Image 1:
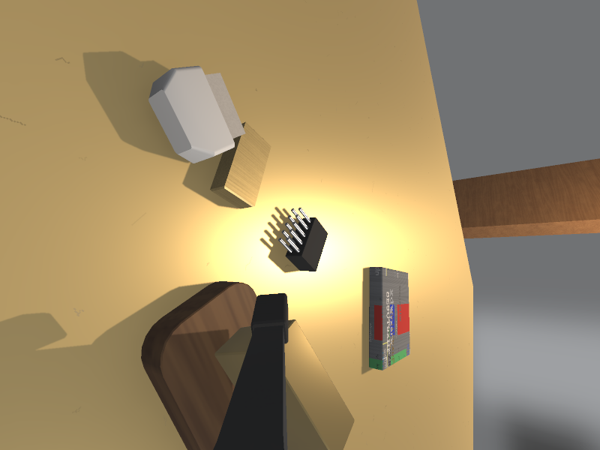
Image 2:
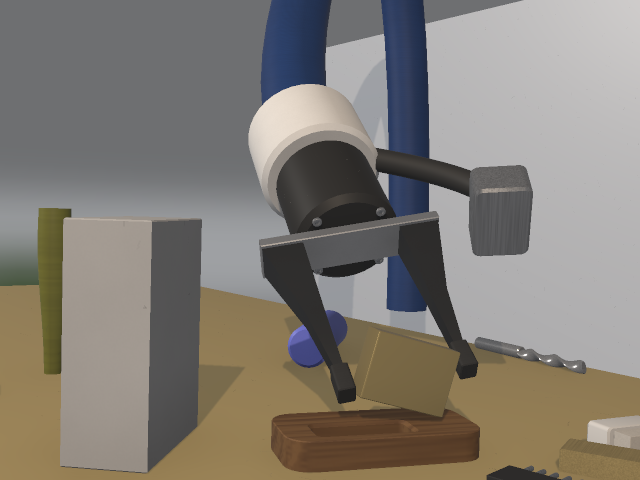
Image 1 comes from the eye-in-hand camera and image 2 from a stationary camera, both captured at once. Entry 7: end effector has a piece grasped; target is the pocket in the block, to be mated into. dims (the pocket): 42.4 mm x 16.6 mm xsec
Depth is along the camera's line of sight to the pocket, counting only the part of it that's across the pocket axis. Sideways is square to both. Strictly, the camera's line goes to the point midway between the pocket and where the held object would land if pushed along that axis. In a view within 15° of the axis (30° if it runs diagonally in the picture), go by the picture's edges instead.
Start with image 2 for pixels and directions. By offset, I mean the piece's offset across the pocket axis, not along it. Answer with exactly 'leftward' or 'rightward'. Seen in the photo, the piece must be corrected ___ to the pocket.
leftward
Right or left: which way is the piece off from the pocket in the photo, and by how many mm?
Right, 13.8 mm
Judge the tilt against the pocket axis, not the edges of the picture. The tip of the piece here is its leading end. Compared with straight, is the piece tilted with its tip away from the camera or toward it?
It's tilted with its tip toward the camera.
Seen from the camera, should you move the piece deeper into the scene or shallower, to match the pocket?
Shallower
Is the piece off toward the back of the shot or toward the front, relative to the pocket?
Toward the back
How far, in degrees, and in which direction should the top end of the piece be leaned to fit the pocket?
14° to the left
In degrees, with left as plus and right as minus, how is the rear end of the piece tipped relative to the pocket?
-14°
